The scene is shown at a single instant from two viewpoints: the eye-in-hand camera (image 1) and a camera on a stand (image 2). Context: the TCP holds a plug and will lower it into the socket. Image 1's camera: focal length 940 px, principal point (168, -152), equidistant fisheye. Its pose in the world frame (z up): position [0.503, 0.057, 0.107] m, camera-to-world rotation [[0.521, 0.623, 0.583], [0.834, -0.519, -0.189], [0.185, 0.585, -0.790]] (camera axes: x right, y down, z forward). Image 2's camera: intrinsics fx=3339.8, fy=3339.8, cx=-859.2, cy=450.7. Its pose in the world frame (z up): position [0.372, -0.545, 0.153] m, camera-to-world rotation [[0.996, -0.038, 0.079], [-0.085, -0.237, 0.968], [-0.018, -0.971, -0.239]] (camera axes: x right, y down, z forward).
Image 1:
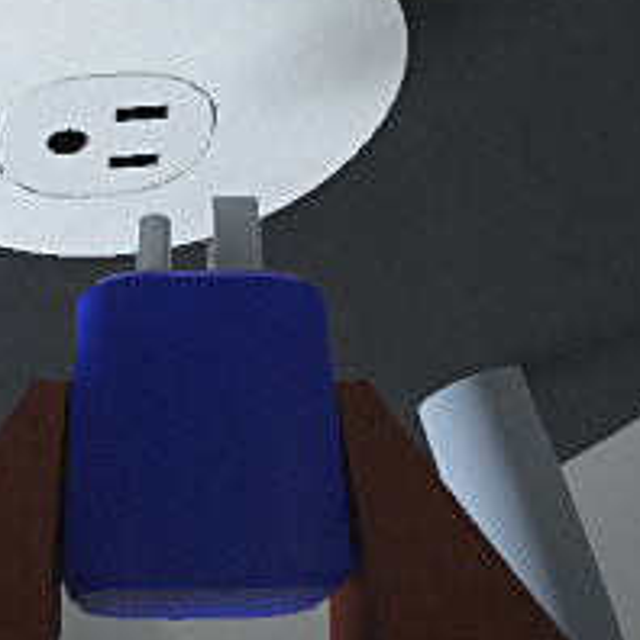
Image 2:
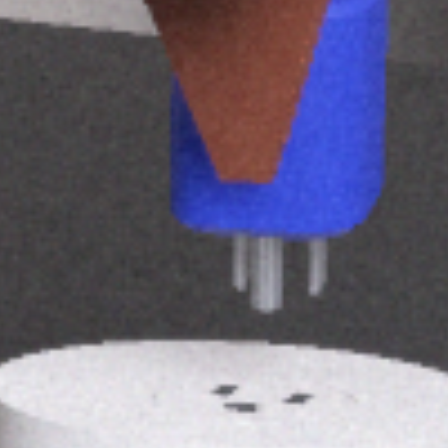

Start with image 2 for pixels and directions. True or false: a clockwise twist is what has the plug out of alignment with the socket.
False

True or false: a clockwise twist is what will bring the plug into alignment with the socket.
True

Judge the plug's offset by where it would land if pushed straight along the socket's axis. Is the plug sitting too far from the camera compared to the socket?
Yes

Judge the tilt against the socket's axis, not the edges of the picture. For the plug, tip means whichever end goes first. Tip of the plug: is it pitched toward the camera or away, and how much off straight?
Away, 10°

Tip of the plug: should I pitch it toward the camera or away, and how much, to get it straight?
Toward, 10°

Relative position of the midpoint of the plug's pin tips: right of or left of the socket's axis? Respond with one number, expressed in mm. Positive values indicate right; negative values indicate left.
2

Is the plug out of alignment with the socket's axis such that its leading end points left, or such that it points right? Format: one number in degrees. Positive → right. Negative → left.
2

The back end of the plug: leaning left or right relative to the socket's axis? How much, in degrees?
2° left
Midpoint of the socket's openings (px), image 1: (105, 140)
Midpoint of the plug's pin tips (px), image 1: (195, 220)
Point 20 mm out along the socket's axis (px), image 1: (125, 249)
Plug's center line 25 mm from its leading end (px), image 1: (198, 375)
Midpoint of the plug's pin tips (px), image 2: (274, 296)
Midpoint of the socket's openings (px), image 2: (252, 400)
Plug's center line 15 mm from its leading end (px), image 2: (275, 214)
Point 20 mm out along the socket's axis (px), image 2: (259, 286)
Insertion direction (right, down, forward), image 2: [0.02, 0.97, 0.24]
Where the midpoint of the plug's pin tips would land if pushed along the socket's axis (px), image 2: (268, 387)
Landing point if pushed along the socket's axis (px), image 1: (174, 133)

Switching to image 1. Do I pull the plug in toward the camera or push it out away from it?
Pull it in toward the camera, 2 mm.

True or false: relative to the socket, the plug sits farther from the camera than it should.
True
